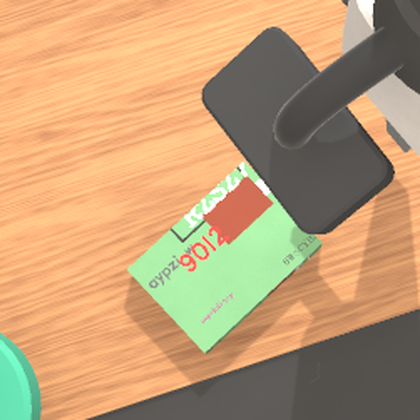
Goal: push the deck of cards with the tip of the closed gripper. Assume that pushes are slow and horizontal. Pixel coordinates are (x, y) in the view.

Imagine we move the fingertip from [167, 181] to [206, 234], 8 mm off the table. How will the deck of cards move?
It slides along with almost no turn.

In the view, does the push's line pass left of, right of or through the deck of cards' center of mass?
Through it

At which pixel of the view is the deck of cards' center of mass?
[225, 258]

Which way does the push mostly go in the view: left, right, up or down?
down
